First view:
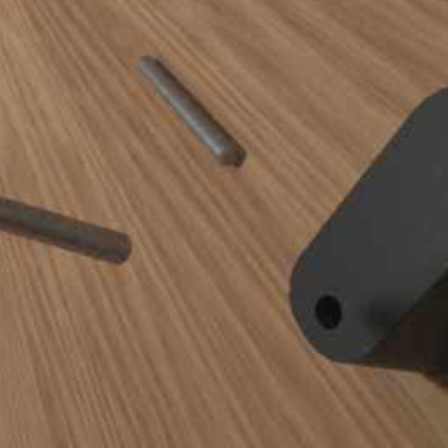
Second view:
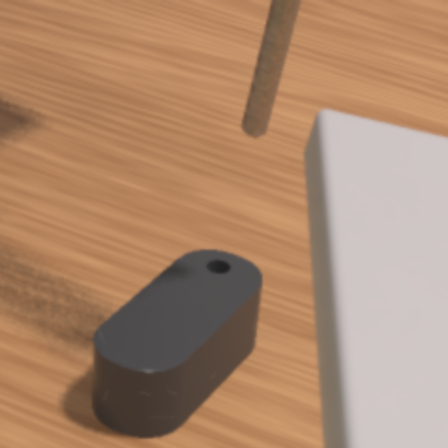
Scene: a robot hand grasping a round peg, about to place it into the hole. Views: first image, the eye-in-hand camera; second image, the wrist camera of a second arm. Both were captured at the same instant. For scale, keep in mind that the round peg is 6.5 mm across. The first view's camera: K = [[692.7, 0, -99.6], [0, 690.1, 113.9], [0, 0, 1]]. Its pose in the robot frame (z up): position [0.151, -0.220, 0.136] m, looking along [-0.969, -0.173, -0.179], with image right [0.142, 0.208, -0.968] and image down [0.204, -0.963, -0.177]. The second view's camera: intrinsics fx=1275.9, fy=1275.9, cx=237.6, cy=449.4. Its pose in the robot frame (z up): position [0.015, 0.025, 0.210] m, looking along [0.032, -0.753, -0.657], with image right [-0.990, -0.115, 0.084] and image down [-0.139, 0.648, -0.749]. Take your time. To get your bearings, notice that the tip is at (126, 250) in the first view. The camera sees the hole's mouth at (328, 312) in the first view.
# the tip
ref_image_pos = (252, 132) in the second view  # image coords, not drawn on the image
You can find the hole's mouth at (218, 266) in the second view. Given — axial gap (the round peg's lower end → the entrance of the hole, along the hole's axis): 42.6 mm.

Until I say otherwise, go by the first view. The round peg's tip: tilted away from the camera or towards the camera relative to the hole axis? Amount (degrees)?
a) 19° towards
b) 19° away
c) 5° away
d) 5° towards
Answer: d
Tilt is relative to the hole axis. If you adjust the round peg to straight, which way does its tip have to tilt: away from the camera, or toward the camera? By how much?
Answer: Away from the camera, 5 degrees
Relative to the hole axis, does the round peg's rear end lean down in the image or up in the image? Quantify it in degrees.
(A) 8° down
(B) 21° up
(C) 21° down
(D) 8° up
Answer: D
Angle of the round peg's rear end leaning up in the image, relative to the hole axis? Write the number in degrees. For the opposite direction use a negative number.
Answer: 8
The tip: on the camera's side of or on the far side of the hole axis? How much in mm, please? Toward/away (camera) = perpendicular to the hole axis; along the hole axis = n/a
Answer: far side, 4 mm
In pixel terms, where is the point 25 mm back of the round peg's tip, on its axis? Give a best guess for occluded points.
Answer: (5, 214)
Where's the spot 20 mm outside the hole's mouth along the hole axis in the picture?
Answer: (239, 299)
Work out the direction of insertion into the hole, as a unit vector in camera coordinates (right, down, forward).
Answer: [0.97, 0.18, 0.18]
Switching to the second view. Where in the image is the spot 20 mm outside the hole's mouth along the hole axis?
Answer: (224, 201)
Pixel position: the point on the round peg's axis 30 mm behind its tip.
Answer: (281, 20)
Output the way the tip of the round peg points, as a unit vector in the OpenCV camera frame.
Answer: [-0.21, 0.66, 0.72]
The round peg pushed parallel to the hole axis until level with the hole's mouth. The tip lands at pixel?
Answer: (238, 278)
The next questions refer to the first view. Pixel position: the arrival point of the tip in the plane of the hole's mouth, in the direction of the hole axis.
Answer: (313, 280)
